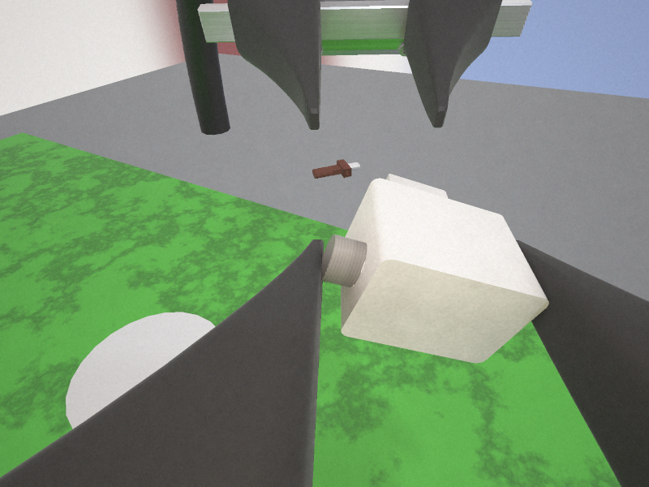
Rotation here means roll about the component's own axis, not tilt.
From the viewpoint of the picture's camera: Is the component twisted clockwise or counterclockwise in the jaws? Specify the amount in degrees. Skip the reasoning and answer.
Clockwise, 19 degrees
